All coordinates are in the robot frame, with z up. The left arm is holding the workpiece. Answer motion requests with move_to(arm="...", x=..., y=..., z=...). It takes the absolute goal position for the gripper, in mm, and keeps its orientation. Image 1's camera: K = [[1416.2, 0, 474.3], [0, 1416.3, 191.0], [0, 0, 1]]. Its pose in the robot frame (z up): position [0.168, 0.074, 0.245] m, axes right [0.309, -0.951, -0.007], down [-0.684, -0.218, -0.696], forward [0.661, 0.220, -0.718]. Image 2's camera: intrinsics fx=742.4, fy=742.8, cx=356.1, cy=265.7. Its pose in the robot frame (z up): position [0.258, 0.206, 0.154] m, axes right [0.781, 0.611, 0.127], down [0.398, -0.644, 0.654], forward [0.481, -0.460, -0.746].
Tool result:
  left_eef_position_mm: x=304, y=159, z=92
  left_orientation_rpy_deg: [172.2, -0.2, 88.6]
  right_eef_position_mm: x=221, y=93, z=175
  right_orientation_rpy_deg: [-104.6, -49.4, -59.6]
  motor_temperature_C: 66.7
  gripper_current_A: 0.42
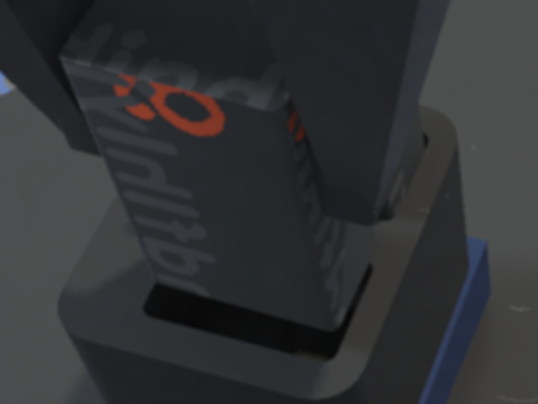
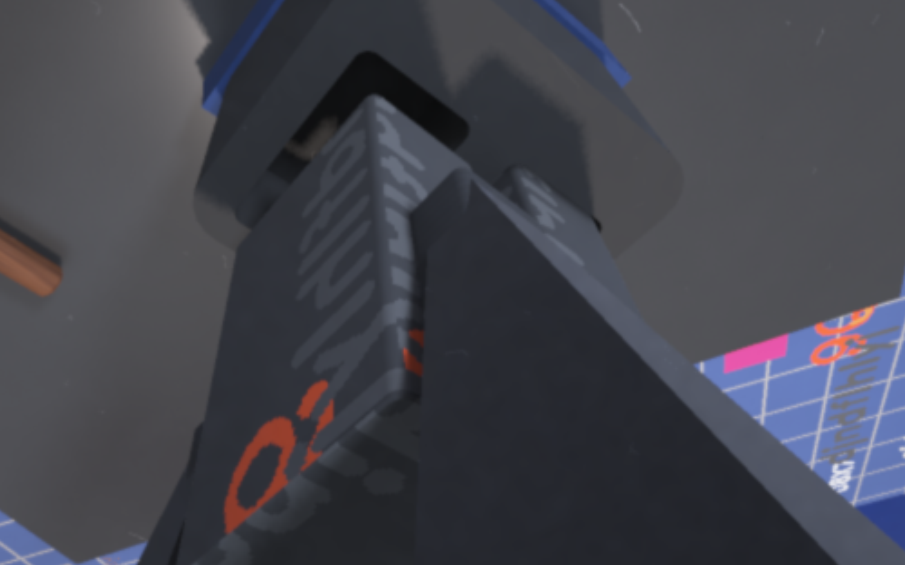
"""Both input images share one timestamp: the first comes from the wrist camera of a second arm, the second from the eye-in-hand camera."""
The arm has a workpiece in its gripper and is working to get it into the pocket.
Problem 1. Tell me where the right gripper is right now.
x=221, y=93, z=175
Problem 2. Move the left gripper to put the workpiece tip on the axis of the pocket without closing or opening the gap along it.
move_to(arm="left", x=302, y=161, z=92)
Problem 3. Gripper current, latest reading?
0.42 A
